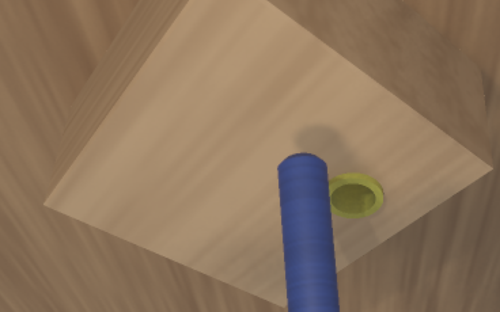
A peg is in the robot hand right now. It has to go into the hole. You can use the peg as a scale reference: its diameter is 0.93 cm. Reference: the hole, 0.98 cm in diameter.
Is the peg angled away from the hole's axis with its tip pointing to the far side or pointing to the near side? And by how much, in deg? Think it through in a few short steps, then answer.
Tip at (301, 161)
20 mm back along its center line: (310, 262)
If it were straight, that would be at (297, 247)
The difference has a component of 20.2 px to the far side
At about 3.31 px/mm, that's 20.2 / 3.31 = 6.1 mm
Its back end leans asin(6.1 / 20) = 18° that way, so its tip points to the near side
=> near side, 18 degrees

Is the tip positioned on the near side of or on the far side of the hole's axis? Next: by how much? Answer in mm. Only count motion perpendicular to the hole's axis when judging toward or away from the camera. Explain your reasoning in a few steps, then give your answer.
Tip at (301, 161), hole at (353, 199)
Gap along the axis ≈ 7.0 mm
Pushed straight in, it lands at (303, 133)
Its miss has a component of 63.4 px to the near side
Scale that way ≈ 3.43 px/mm
Offset = 63.4 / 3.43 = 18.5 mm
=> near side, 18.5 mm

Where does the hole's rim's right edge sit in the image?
(375, 199)

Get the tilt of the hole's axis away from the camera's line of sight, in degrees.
49 degrees
